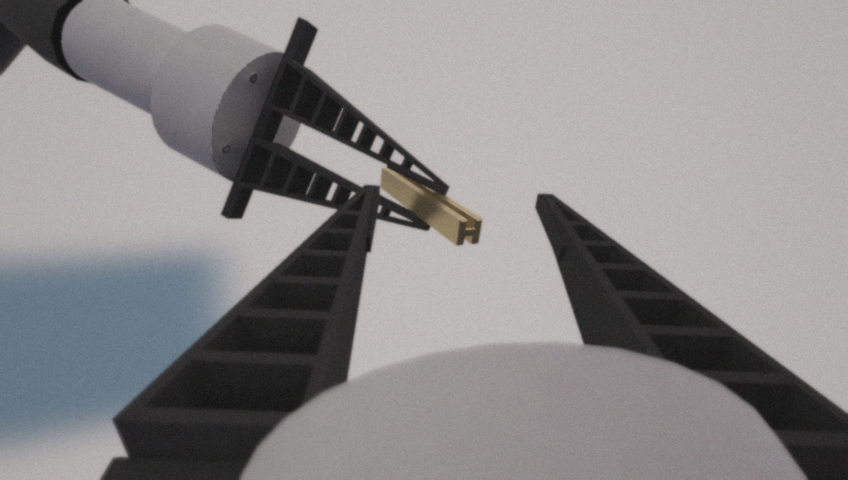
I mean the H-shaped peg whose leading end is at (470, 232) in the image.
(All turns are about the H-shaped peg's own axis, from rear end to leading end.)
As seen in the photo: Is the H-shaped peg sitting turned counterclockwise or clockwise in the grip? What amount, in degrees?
21.4° counterclockwise
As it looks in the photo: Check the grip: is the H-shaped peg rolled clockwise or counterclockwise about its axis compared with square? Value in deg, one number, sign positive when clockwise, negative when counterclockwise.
-21.4
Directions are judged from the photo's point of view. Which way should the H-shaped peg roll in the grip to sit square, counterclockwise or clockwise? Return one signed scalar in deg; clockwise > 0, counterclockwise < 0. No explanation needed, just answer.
21.4
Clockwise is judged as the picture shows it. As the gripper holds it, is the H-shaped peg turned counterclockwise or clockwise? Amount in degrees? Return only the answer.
21.4° counterclockwise
